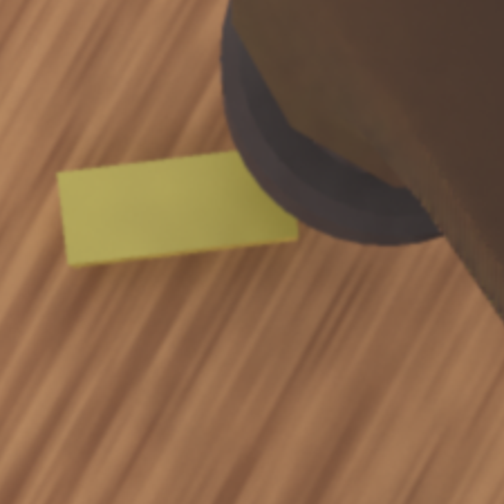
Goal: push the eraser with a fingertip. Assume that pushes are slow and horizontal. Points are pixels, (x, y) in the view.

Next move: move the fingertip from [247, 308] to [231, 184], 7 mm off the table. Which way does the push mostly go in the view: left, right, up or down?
up

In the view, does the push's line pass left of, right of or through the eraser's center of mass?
Right of it

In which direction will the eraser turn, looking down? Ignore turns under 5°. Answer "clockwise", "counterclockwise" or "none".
counterclockwise
